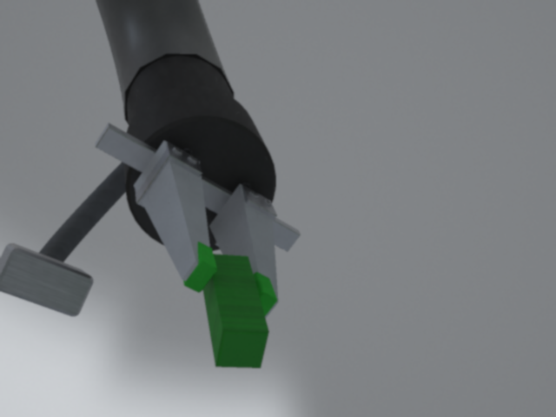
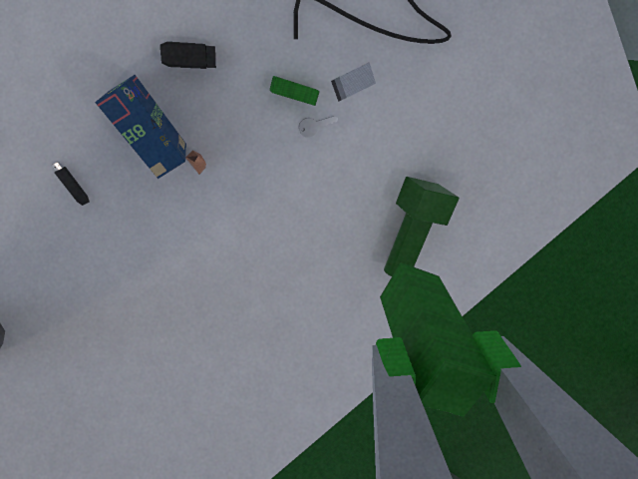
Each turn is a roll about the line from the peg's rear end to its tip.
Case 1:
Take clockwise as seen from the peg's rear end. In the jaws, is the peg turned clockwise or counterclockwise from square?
Clockwise
